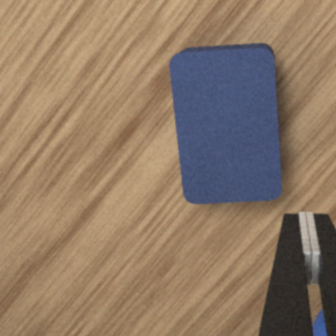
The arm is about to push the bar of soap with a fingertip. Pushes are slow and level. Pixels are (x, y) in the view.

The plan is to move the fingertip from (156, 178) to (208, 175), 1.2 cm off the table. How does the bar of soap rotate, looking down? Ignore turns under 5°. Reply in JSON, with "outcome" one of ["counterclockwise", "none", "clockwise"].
{"outcome": "counterclockwise"}

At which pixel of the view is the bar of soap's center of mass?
(229, 122)

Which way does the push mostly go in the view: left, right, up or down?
right
